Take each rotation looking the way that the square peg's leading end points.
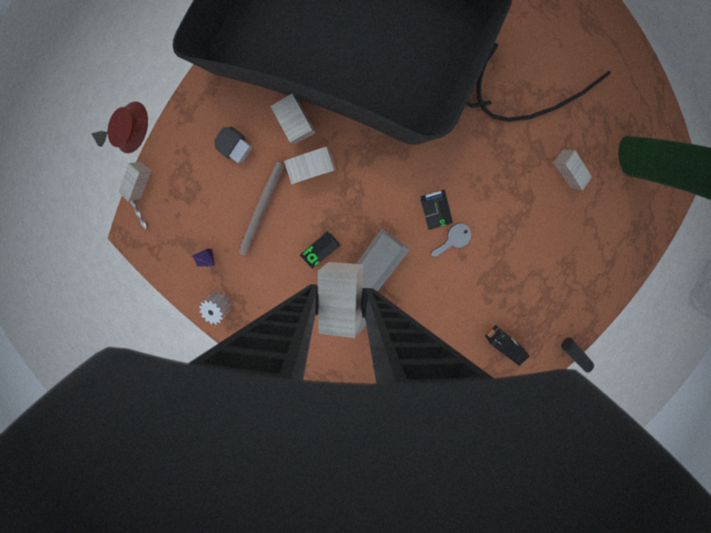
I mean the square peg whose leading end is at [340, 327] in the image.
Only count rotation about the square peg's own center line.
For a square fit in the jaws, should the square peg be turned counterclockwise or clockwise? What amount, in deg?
13° counterclockwise
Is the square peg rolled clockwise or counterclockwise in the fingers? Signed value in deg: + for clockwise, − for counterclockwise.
13
